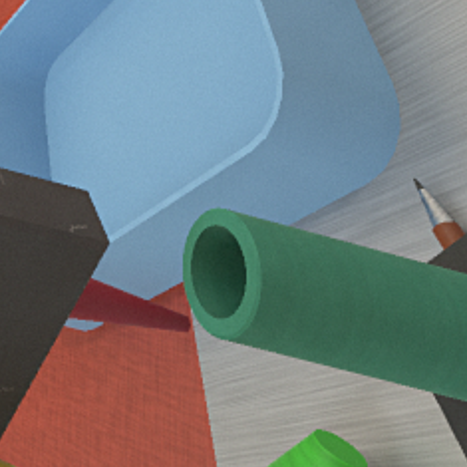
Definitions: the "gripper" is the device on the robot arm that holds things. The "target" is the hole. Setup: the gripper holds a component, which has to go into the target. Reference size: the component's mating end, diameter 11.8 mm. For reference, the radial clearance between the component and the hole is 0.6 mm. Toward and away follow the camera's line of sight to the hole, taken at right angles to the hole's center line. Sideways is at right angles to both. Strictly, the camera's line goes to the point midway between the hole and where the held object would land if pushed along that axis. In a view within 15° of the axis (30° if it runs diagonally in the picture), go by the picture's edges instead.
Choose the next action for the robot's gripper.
Shift the component 8.5 mm up in the image and 7.2 mm closer to the camera. Then slide it straight in.
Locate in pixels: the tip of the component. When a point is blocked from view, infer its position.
(185, 323)
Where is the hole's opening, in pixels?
(217, 270)
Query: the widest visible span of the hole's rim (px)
94
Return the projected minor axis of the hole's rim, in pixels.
55
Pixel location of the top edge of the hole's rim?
(218, 225)
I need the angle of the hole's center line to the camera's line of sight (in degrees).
54
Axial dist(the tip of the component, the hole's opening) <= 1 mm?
yes
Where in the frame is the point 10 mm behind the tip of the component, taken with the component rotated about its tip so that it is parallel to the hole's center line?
(128, 309)
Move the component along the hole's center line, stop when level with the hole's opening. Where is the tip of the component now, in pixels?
(186, 324)
